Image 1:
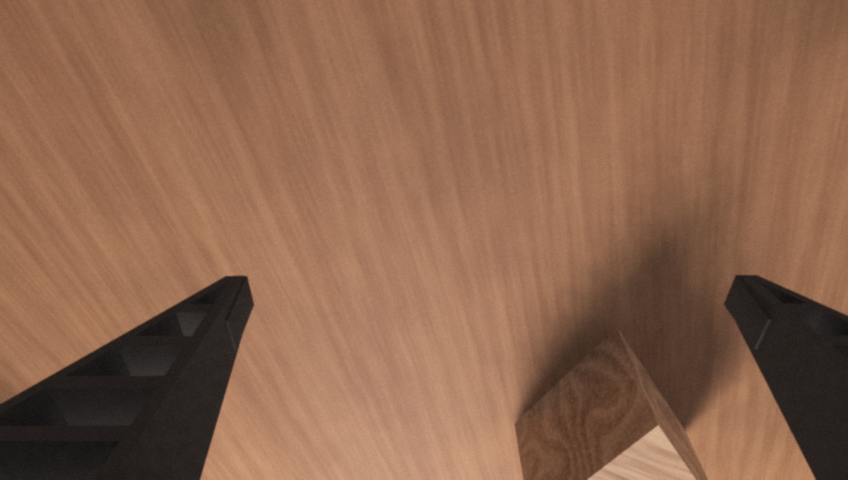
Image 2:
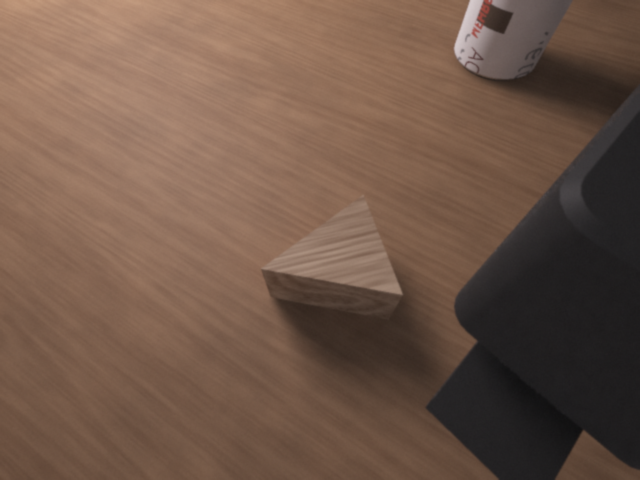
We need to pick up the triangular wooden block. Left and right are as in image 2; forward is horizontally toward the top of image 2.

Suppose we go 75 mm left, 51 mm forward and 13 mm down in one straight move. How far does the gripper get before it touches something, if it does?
About 71 mm
